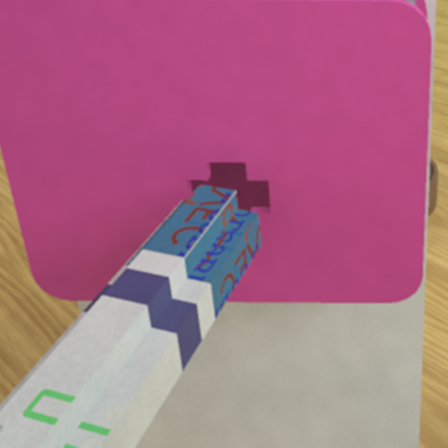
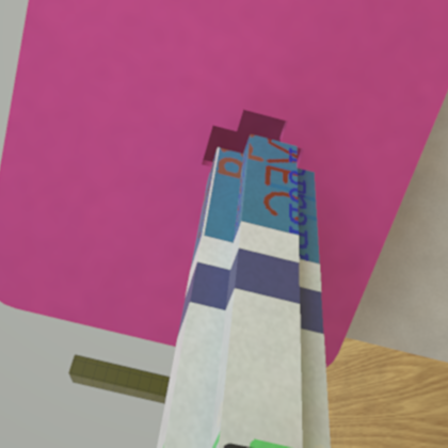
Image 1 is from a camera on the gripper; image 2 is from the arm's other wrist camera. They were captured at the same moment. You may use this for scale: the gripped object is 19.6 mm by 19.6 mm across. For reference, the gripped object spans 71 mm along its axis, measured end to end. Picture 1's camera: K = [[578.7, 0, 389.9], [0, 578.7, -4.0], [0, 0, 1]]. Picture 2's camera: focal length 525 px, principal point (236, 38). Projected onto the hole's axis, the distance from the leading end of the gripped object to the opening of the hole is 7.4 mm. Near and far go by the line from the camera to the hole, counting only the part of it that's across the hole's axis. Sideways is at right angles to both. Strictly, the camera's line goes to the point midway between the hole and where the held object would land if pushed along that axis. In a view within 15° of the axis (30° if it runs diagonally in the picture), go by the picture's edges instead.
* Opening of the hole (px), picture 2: (252, 156)
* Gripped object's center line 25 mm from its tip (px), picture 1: (157, 307)
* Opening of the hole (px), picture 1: (229, 196)
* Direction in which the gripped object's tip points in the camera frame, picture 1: [0.24, -0.32, 0.92]
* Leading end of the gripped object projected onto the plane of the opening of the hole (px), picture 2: (259, 158)
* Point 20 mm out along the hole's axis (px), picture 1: (204, 257)
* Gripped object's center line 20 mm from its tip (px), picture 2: (254, 262)
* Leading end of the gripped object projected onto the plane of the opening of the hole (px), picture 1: (230, 201)
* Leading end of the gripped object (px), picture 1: (221, 222)
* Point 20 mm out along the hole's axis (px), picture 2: (253, 212)
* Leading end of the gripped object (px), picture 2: (259, 176)
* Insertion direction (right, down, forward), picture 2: [0.02, -0.27, 0.96]
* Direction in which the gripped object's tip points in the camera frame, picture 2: [0.09, -0.48, 0.87]
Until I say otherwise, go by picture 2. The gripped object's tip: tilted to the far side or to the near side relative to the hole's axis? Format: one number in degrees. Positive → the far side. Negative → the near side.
-13.1
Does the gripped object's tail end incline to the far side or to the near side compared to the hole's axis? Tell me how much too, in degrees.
Far side, 13.1 degrees
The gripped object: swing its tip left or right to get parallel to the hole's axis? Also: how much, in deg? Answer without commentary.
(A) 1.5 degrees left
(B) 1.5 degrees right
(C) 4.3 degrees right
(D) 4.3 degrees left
D
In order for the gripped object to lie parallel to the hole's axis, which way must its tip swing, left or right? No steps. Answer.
Left
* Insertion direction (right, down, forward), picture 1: [0.00, -0.33, 0.94]
